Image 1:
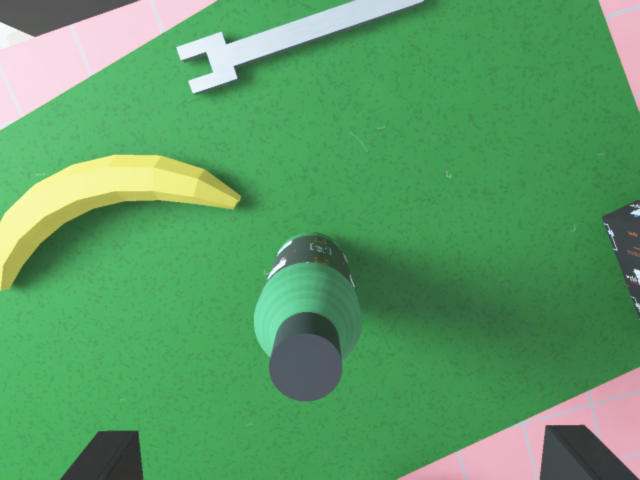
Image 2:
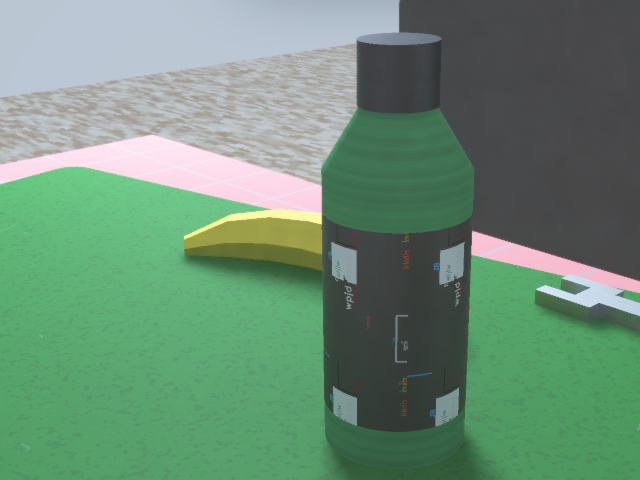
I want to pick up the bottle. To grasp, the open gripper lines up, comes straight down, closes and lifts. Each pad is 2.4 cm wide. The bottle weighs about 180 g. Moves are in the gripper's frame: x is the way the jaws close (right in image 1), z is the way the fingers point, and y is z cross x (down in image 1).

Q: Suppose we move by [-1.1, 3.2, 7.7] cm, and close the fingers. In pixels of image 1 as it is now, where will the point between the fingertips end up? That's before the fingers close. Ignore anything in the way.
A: [305, 401]

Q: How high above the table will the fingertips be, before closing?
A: 13.3 cm

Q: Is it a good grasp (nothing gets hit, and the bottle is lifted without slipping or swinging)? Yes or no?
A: No

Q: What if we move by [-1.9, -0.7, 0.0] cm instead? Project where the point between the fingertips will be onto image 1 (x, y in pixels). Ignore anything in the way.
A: [254, 446]

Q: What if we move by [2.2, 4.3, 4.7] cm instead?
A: [396, 476]

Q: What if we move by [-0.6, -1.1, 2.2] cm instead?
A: [316, 376]

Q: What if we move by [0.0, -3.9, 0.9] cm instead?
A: [340, 296]

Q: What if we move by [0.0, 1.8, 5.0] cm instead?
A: [333, 409]

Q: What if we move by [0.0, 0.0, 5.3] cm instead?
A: [333, 360]
